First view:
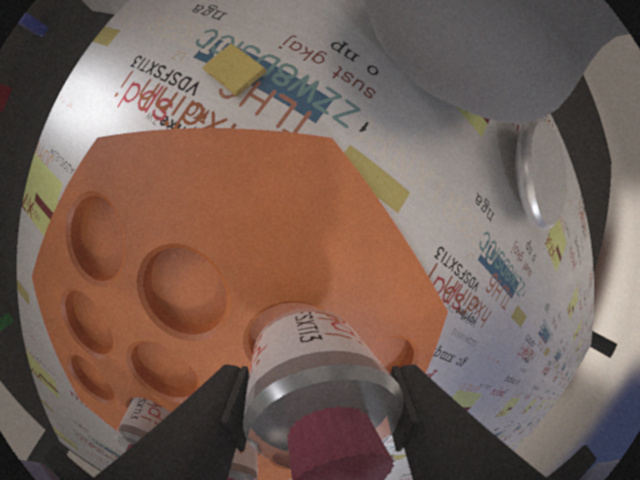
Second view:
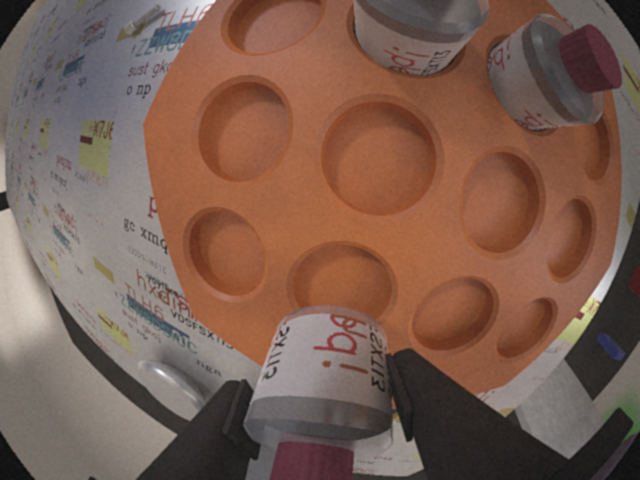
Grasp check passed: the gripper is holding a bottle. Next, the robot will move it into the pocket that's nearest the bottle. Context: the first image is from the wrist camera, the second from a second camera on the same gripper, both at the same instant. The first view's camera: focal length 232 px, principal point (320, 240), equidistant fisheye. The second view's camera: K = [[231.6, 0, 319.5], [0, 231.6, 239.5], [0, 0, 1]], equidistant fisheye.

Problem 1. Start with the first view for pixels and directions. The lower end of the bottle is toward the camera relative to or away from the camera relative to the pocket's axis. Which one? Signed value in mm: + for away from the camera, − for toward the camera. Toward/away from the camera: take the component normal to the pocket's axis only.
-6.8

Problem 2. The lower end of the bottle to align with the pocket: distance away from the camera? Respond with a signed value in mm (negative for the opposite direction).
6.8

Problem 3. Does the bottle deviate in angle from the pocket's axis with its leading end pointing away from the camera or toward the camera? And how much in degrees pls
Away, 8°

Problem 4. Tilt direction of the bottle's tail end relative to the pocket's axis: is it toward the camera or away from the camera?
Toward

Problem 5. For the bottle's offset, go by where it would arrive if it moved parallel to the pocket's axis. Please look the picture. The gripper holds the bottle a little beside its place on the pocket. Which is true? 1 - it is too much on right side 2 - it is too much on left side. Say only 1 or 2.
1

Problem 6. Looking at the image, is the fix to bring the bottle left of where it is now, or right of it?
The fix is to bring it left.
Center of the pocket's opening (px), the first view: (293, 344)
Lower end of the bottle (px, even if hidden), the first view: (306, 354)
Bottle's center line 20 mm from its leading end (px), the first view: (317, 391)
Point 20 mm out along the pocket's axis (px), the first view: (298, 379)
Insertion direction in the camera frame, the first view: [-0.18, -0.18, 0.97]
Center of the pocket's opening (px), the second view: (341, 294)
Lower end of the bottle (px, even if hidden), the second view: (331, 340)
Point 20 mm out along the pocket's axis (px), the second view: (334, 331)
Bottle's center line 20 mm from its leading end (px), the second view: (323, 396)
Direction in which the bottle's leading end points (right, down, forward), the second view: [0.12, -0.44, 0.89]
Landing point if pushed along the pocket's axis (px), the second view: (336, 312)
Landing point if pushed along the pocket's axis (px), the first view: (301, 329)

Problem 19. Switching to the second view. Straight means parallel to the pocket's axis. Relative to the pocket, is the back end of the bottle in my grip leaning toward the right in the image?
Yes
